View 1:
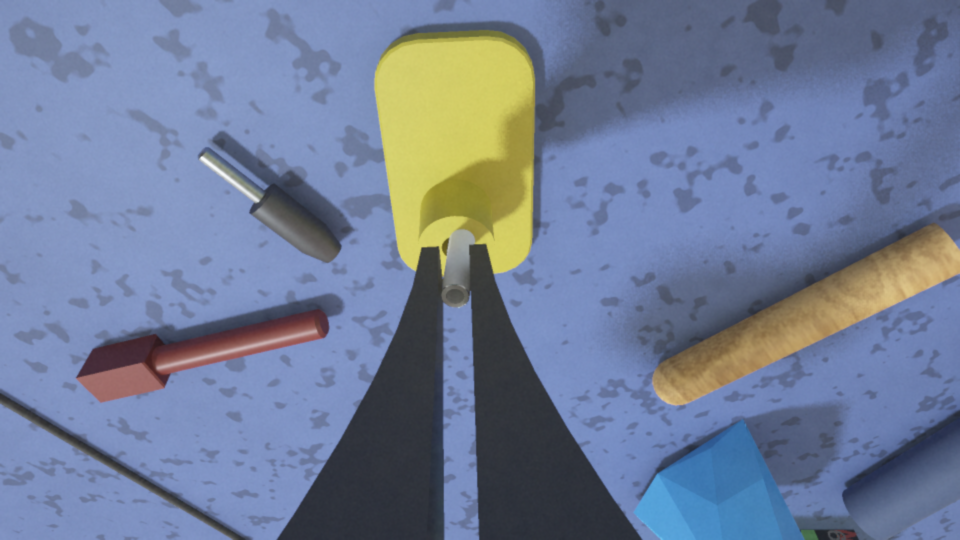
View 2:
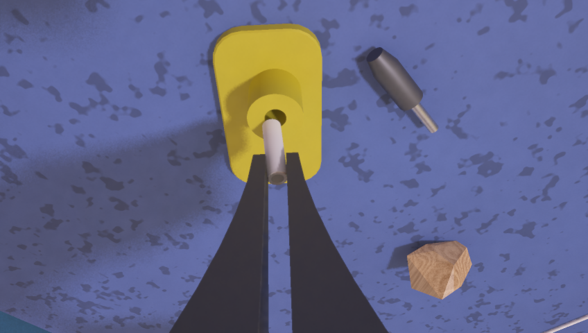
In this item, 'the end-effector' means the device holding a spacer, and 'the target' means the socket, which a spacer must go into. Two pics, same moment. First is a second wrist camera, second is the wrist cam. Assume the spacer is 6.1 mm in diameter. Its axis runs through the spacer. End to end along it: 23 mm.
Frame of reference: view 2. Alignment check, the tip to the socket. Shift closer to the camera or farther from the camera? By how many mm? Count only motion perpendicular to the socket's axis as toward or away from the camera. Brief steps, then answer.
View 2: tip at (271, 126), socket at (275, 118)
View 1: tip at (462, 240), socket at (456, 247)
Let g be the gap along the axis, d the offset away from view 2's camera, and s the offset to the right in view 2
s ≈ -1.3 mm
In view 2 it looks 2.5 mm out along the axis: 0.57 g + 0.82 d + 0.01 s = 2.5
In view 1 it looks -1.7 mm out along the axis: 0.61 g - 0.79 d - 0.01 s = -1.7
Solving: g = 0.6 mm, d = 2.6 mm
=> 2.6 mm closer

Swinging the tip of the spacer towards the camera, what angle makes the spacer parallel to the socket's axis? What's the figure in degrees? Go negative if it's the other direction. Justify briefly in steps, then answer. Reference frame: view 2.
If it were straight, the spacer would be seen about 36° from end-on
It's seen about 43° from end-on
Its rear end leans 43 - 36 = 7° farther from the camera, so its tip points closer to the camera
=> -7

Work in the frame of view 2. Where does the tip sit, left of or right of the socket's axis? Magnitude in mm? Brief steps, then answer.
Tip at (271, 126), socket at (275, 118)
Gap along the axis ≈ 0.6 mm
Pushed straight in, it lands at (271, 125)
Its miss has a component of 4.0 px left
Scale that way ≈ 3.05 px/mm
Offset = 4.0 / 3.05 = 1.3 mm
=> 1.3 mm left

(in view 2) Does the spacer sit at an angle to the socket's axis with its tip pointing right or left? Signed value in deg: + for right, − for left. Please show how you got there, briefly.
Tip at (271, 126)
20 mm back along its center line: (276, 171)
If it were straight, that would be at (271, 166)
The difference has a component of 5.4 px right
At about 3.37 px/mm, that's 5.4 / 3.37 = 1.6 mm
Its rear end leans asin(1.6 / 20) = 5° that way, so its tip points left
=> -5
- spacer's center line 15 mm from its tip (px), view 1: (457, 275)
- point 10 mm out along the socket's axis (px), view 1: (456, 274)
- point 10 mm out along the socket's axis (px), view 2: (275, 137)
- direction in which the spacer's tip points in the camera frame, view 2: [-0.12, -0.73, 0.67]
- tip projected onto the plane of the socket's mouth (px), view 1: (462, 238)

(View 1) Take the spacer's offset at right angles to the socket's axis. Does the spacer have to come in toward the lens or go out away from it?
out

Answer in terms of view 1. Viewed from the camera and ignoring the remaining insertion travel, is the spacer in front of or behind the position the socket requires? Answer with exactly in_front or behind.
in_front
